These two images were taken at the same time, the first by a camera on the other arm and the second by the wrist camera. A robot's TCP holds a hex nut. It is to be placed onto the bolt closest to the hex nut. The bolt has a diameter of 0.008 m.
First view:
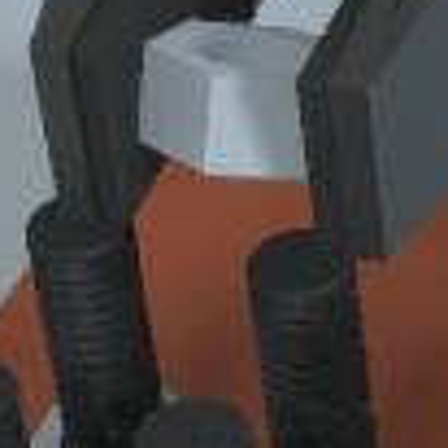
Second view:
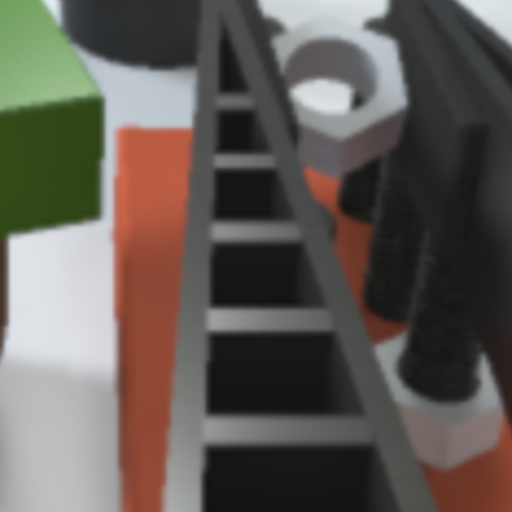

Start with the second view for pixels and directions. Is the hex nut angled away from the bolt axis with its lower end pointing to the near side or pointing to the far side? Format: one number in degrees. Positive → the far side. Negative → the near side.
22
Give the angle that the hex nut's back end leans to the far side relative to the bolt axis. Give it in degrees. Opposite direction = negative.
-22
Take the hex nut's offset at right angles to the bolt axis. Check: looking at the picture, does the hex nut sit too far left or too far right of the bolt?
Too far right
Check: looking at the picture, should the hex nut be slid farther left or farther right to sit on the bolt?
Farther left
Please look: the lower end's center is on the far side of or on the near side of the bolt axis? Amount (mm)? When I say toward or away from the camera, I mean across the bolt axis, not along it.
Far side, 2.5 mm
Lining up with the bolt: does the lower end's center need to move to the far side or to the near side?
Near side
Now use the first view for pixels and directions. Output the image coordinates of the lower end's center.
[246, 149]
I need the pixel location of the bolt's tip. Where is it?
[300, 260]
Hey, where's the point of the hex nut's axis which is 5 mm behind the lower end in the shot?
[253, 77]
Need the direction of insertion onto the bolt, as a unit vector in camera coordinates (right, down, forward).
[0.05, 0.75, 0.66]
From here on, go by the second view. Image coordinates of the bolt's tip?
[297, 216]
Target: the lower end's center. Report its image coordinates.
[325, 116]
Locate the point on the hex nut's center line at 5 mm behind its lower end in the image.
[330, 85]
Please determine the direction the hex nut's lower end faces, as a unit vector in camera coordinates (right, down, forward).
[0.08, 0.63, 0.77]
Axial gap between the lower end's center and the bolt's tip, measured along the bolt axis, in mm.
10.6 mm
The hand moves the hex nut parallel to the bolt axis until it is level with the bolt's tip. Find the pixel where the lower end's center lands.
[313, 204]
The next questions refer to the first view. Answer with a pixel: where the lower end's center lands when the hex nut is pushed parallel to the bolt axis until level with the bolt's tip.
[263, 274]
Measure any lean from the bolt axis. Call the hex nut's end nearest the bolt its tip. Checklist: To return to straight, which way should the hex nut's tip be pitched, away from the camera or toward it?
The tip should be pitched 17° away from the camera.
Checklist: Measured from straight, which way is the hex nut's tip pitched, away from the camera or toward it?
The tip is pitched 17° toward the camera.
